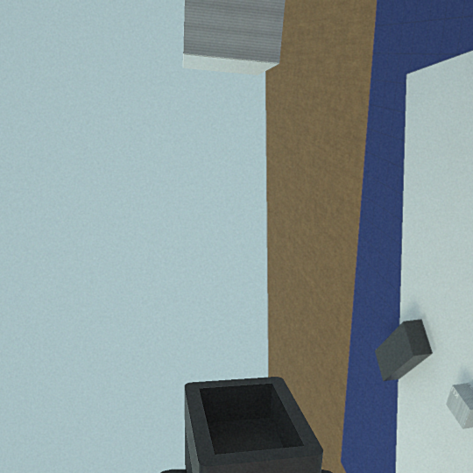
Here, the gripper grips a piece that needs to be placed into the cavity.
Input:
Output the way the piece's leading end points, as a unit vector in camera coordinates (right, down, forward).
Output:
[-0.08, 0.93, 0.35]
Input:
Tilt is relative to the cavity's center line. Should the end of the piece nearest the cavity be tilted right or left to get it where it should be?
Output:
right
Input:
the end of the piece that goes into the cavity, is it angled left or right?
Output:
left
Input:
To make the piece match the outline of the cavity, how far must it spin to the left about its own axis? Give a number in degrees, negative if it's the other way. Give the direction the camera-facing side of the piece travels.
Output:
-4.7
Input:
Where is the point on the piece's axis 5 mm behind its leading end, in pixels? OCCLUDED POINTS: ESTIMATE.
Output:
(227,32)
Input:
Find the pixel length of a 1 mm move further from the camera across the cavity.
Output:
2.5
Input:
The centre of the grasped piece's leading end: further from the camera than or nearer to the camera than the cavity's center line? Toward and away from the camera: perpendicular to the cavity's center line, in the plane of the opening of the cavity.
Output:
Further
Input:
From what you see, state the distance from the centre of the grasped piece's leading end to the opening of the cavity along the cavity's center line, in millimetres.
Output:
67.6 mm
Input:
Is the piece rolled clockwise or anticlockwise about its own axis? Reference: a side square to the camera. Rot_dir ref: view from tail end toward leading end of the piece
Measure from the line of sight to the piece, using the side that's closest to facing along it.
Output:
Anticlockwise
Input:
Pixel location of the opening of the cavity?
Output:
(246,414)
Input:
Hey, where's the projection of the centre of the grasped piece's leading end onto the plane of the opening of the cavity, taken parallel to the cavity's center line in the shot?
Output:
(219,411)
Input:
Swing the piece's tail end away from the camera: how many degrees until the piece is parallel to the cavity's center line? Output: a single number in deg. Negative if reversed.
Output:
-0.4
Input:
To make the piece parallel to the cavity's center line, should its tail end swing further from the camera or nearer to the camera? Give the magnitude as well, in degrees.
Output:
Nearer, 0.4°
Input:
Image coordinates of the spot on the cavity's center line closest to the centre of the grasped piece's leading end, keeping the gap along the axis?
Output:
(261,67)
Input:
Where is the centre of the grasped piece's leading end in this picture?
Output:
(225,66)
